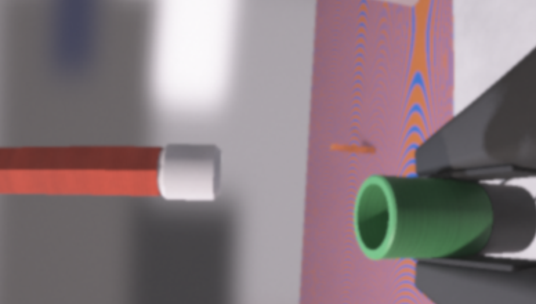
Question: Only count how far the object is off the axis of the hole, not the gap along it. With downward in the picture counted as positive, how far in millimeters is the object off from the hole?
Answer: -7 mm
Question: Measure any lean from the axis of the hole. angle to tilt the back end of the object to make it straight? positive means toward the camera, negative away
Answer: +11.0°
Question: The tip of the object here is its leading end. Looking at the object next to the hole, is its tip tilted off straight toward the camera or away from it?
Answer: Its tip is tilted off toward the camera.
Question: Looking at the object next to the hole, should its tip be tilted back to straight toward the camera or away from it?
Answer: Its tip should be tilted back away from the camera.
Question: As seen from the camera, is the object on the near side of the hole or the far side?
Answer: near
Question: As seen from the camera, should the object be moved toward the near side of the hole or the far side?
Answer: far
